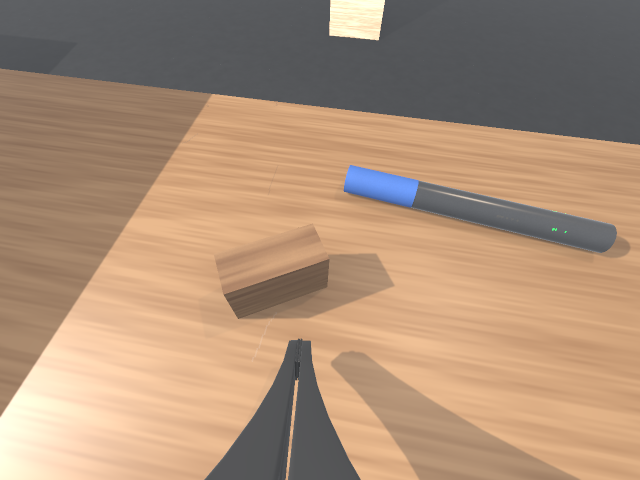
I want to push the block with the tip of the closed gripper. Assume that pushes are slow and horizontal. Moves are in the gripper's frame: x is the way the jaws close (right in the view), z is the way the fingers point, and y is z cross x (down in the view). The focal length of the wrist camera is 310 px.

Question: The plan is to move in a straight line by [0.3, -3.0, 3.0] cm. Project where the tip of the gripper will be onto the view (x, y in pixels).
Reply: [309, 255]

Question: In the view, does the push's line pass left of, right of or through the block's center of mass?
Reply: Right of it

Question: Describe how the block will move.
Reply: It slides, and turns counterclockwise by about 30° (seen from above).
